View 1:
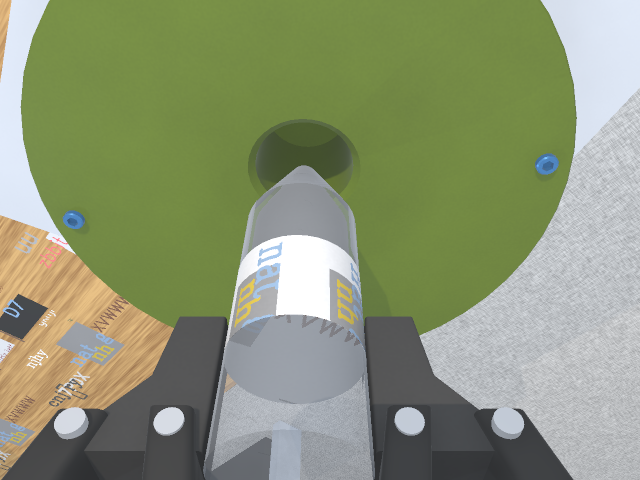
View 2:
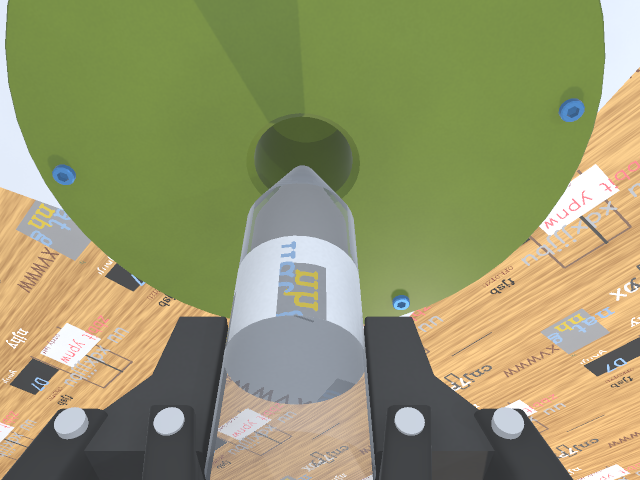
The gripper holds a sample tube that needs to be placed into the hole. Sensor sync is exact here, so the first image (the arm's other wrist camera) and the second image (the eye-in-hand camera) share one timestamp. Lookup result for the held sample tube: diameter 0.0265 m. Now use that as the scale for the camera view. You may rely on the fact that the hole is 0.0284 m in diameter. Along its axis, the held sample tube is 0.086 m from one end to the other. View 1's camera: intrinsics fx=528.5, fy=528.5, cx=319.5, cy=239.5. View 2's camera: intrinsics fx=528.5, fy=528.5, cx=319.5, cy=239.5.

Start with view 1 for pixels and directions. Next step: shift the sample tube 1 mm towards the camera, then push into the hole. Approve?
Not yet. That move goes the wrong way. Shift the sample tube 1 mm away from the camera. Then push it straight in.
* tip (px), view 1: [304, 175]
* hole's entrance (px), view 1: [304, 170]
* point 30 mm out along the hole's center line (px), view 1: [301, 236]
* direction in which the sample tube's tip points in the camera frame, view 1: [0.00, -0.64, 0.77]
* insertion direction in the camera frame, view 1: [0.00, -0.64, 0.77]
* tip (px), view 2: [302, 175]
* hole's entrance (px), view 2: [303, 165]
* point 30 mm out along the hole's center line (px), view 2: [300, 231]
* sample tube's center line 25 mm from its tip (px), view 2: [300, 231]
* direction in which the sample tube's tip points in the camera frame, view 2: [0.00, -0.64, 0.77]
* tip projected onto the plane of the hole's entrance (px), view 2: [303, 168]
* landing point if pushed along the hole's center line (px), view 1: [304, 168]
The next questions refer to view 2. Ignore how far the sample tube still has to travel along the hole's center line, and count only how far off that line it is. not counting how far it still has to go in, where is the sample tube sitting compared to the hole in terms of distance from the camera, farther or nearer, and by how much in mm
farther, 1 mm
